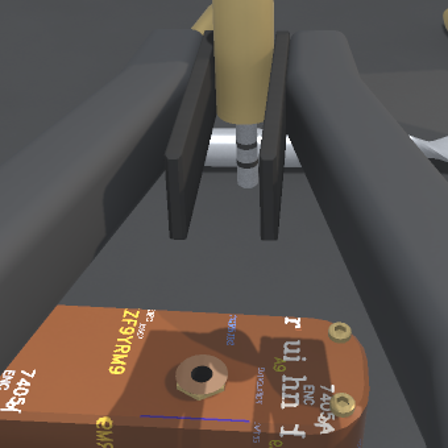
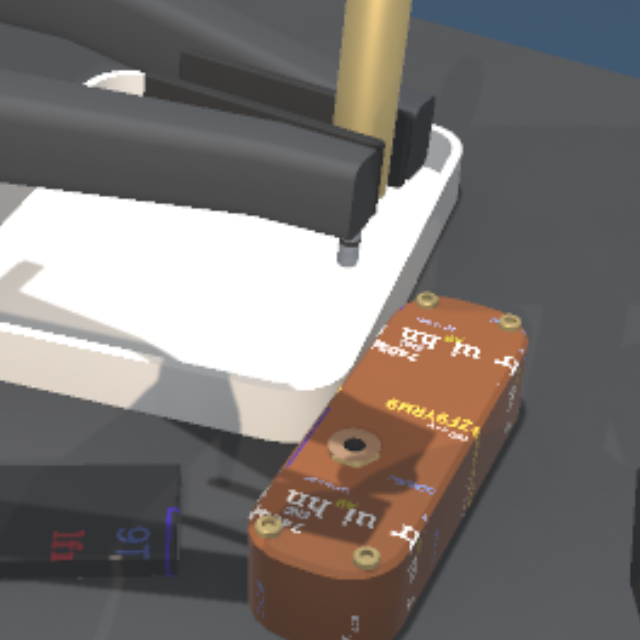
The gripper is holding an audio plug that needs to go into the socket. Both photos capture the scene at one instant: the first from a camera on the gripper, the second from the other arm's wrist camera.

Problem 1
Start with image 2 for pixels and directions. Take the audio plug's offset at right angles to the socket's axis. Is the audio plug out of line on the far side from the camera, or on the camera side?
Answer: On the camera side, 7 mm.

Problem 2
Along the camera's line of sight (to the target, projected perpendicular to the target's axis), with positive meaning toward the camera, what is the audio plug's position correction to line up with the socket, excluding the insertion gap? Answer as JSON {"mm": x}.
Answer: {"mm": -7}

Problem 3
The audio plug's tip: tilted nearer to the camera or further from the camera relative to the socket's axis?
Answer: Nearer

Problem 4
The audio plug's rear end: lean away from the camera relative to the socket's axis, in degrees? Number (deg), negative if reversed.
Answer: 2.4

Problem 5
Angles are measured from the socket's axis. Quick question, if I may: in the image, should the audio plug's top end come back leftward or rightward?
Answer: It should come back 3.7° leftward.

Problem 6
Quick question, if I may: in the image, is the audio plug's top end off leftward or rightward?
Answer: It is off 3.7° rightward.
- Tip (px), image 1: [248, 184]
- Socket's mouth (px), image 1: [201, 374]
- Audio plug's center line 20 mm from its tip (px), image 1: [245, 77]
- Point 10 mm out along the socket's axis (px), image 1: [202, 333]
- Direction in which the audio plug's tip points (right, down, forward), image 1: [0.00, 0.93, 0.37]
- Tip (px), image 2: [346, 264]
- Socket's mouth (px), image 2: [354, 445]
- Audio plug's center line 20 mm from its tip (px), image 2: [360, 153]
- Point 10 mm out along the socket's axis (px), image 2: [356, 402]
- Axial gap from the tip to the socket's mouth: 43 mm
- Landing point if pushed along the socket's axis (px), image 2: [337, 467]
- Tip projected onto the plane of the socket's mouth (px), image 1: [239, 377]
